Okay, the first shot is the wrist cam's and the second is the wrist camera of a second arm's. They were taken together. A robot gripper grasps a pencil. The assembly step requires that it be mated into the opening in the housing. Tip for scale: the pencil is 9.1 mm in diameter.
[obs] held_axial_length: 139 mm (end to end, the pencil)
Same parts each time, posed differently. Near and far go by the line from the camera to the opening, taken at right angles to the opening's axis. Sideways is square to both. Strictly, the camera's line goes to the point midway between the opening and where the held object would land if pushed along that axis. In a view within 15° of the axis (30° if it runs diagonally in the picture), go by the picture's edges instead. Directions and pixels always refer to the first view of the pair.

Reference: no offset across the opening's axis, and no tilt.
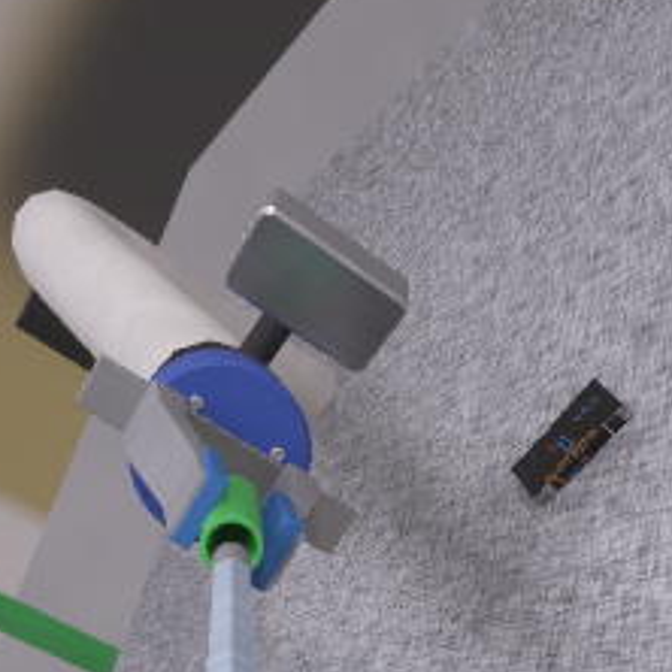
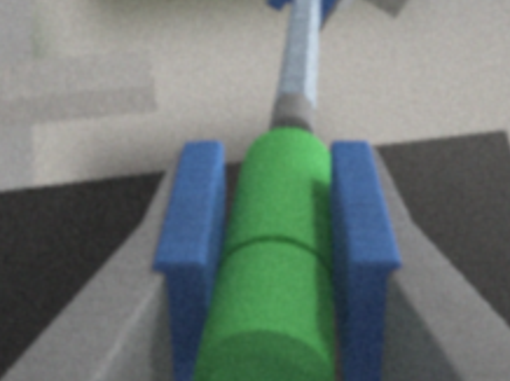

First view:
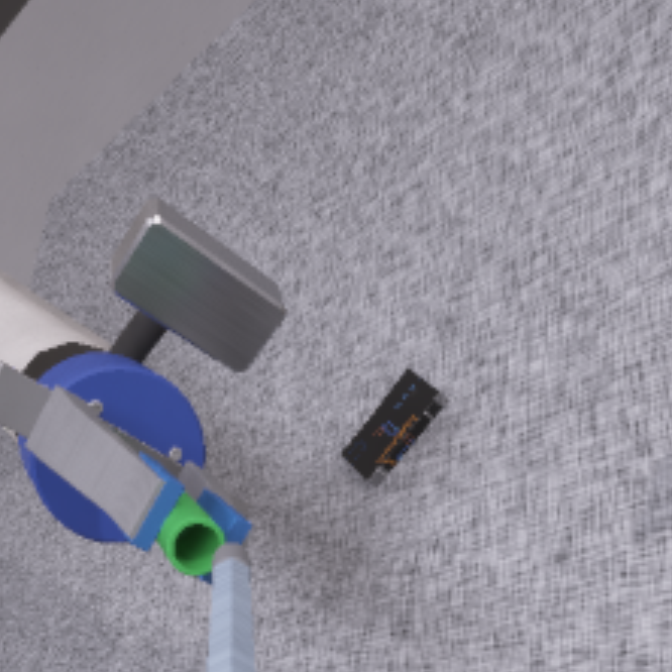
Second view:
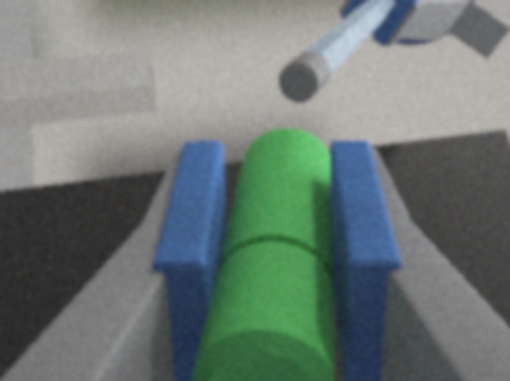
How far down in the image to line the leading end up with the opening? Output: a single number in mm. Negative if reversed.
4.5

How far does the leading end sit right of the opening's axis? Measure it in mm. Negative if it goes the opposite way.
2.2
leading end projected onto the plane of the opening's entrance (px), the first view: [204, 530]

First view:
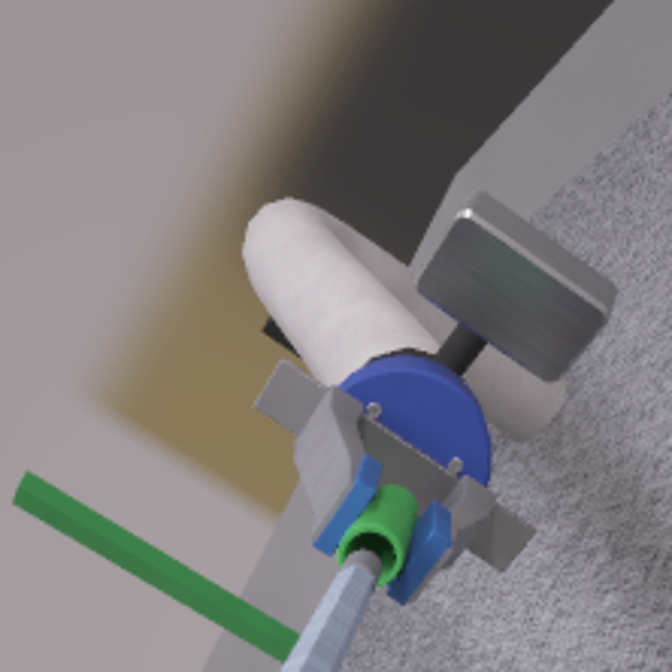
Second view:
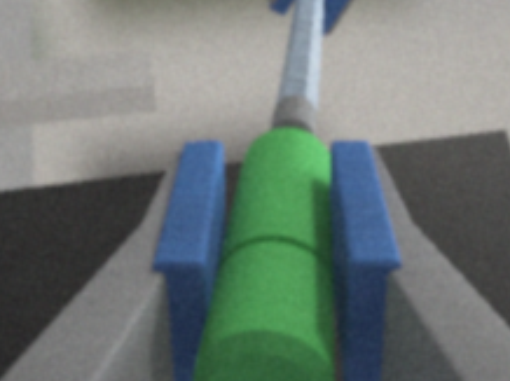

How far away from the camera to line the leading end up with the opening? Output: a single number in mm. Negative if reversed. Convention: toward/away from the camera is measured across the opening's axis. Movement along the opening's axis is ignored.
0.1

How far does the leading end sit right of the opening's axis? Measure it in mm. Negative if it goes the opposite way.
-0.3
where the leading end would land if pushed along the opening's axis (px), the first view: [368, 556]
